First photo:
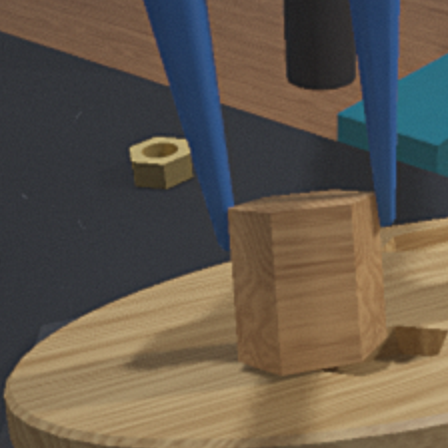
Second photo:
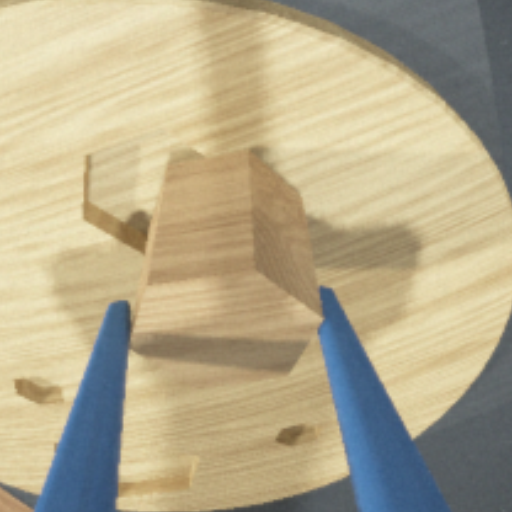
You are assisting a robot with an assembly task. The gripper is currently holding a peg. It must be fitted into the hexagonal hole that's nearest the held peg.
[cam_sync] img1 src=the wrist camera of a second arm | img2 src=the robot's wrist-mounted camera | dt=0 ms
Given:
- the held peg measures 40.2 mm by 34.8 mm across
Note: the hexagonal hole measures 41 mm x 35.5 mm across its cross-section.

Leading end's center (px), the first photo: x=314, y=348
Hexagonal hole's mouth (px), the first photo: x=380, y=348
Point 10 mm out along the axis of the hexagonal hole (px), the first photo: x=375, y=312
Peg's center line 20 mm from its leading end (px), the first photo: x=310, y=276
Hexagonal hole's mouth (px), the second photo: x=153, y=197
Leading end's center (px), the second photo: x=224, y=212
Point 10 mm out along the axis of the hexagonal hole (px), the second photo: x=151, y=222
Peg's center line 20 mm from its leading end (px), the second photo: x=224, y=266
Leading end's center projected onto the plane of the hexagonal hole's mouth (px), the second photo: x=224, y=209
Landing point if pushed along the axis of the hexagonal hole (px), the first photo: x=315, y=353

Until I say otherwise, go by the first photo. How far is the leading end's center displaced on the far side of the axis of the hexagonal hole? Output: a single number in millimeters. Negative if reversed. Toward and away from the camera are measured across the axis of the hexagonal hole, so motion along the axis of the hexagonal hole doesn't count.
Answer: 7

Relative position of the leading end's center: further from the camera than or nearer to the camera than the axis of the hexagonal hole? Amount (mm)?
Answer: 7 mm further

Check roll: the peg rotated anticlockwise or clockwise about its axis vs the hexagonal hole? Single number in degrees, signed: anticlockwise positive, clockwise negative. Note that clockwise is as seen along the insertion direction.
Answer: -7

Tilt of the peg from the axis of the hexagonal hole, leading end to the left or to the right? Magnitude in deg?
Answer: 4° left

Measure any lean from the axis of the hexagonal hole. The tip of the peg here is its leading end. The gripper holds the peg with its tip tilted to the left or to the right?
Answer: The tip is tilted to the left.

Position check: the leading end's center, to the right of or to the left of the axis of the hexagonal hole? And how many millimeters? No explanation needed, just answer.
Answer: 17 mm left

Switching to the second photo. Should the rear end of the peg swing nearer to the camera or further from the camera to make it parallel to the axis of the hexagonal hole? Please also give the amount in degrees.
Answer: 0°
